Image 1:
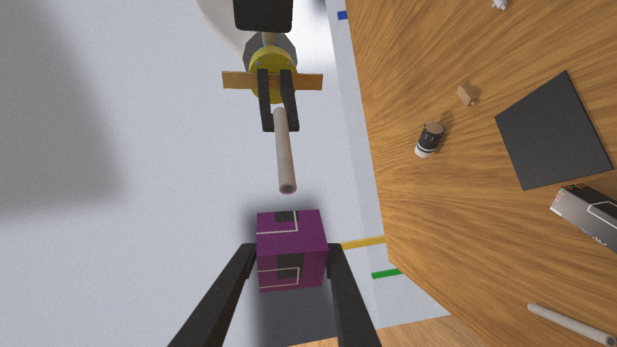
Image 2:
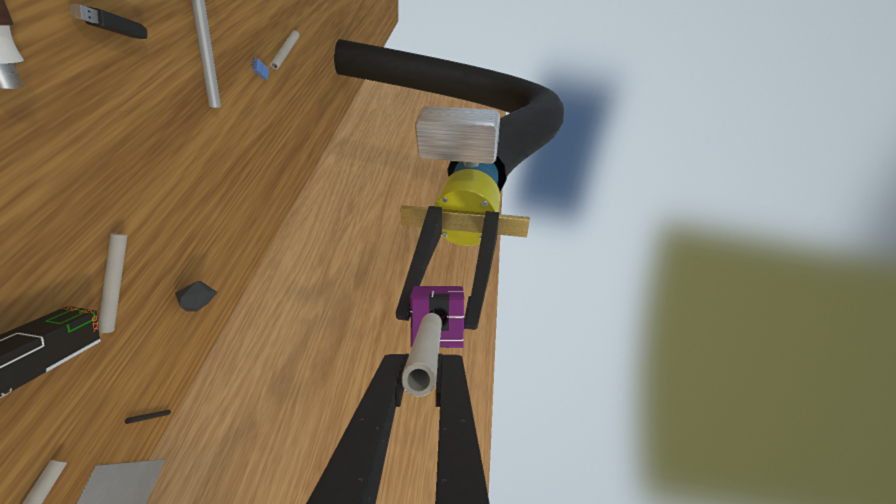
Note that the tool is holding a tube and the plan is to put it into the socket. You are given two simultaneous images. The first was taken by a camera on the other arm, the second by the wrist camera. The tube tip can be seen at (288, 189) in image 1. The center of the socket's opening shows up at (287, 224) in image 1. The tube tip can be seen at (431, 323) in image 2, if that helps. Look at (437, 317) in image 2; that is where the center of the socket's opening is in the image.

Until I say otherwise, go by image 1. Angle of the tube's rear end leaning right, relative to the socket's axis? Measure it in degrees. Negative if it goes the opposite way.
1
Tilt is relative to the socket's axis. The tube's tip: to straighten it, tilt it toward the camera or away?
Toward, by 8°.
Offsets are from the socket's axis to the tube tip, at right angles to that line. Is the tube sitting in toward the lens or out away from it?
in
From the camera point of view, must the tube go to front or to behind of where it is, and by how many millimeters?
To behind, 4.7 mm
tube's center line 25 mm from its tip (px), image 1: (284, 160)
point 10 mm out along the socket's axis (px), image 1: (285, 211)
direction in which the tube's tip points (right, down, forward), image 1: [0.14, 0.73, -0.67]
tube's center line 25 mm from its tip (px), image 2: (428, 334)
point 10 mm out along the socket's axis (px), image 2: (436, 323)
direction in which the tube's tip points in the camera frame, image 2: [0.00, -0.02, 1.00]
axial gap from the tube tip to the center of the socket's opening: 23.0 mm
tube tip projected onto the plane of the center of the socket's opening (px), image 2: (433, 309)
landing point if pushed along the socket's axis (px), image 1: (291, 218)
